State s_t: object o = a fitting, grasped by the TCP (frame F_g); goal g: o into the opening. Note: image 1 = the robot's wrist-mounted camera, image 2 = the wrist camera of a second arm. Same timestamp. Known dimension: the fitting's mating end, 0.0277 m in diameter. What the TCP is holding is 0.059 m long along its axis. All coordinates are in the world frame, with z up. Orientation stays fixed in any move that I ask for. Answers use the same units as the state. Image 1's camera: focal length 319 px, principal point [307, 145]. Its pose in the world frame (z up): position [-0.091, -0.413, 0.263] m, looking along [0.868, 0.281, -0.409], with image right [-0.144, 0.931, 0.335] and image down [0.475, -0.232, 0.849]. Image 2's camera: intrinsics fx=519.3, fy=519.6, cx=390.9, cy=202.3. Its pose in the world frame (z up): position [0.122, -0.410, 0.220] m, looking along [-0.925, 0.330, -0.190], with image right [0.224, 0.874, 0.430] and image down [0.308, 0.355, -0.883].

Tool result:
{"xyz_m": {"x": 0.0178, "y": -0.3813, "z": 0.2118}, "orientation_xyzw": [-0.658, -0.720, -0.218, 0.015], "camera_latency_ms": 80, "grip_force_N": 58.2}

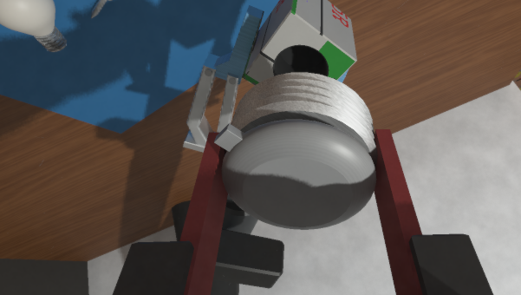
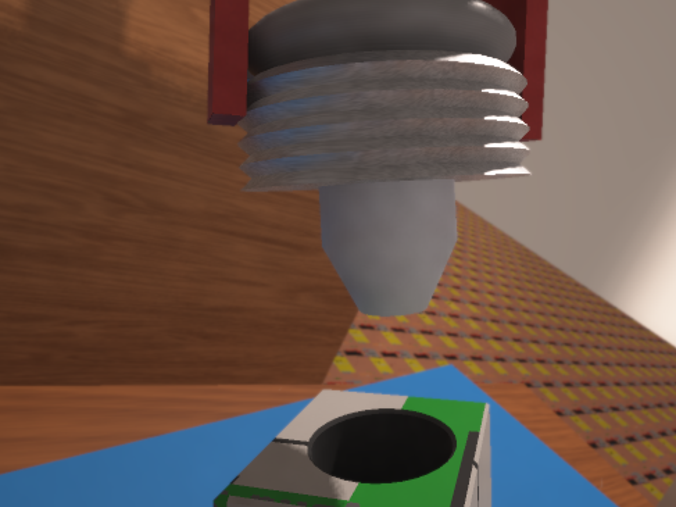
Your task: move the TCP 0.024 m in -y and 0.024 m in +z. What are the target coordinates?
{"x": 0.0178, "y": -0.4053, "z": 0.2358}
